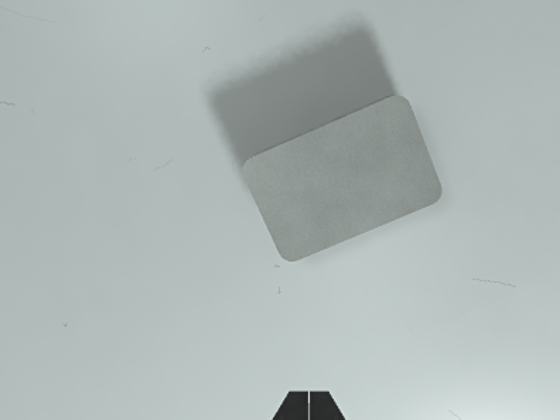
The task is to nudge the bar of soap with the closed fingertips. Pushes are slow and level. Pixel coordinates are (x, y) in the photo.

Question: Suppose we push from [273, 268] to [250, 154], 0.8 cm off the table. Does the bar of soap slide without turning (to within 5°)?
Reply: No
